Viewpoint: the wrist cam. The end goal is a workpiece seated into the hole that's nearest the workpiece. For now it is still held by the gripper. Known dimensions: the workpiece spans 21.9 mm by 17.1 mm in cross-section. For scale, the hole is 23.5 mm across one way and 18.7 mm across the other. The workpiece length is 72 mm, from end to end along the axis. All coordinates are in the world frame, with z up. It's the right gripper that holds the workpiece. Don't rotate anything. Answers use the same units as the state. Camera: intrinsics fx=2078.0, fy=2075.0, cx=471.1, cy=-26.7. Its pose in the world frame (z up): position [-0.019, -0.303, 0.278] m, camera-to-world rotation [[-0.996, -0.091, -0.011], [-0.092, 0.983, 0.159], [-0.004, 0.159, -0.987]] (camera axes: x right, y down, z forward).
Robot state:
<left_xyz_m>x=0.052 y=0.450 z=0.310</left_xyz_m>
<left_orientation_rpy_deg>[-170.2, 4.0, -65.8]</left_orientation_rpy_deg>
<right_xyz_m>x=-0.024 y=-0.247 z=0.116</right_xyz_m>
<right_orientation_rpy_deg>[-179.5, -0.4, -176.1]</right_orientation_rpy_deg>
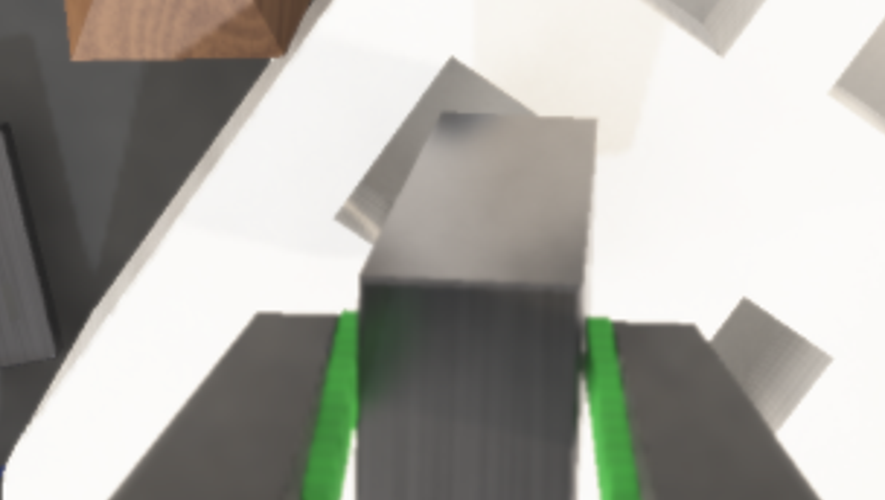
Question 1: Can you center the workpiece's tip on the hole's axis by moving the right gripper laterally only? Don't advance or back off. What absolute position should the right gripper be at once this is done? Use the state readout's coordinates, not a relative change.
x=-0.017 y=-0.248 z=0.116
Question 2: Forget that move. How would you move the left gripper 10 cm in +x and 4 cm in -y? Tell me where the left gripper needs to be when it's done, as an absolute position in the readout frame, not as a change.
x=0.152 y=0.410 z=0.310
